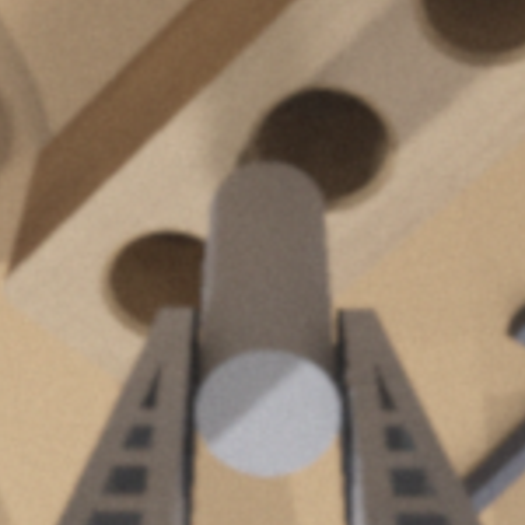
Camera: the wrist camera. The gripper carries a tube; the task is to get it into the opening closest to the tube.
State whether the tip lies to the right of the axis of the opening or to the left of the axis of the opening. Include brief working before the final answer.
Tip at (266,212), opening at (322,150)
Gap along the axis ≈ 4.5 mm
Pushed straight in, it lands at (267,194)
Its miss has a component of 53.6 px left
Scale that way ≈ 7.47 px/mm
Offset = 53.6 / 7.47 = 7.2 mm
Final answer: left

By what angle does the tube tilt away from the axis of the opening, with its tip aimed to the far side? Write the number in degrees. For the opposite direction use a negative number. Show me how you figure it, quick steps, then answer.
If it were straight, the tube would be seen about 33° from end-on
It's seen about 25° from end-on
Its back end leans 33 - 25 = 8° to the near side, so its tip points to the far side
Final answer: 8

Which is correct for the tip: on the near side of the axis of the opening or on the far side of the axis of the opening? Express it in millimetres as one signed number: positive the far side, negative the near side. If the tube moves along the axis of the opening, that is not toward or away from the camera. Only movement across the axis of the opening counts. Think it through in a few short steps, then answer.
Tip at (266,212), opening at (322,150)
Gap along the axis ≈ 4.5 mm
Pushed straight in, it lands at (267,194)
Its miss has a component of 45.3 px to the far side
Scale that way ≈ 6.31 px/mm
Offset = 45.3 / 6.31 = 7.2 mm
Final answer: 7.2

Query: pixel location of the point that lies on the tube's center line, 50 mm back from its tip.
(267,404)

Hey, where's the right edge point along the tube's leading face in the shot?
(319,213)

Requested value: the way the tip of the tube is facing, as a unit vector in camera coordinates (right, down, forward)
[0.05, -0.41, 0.91]
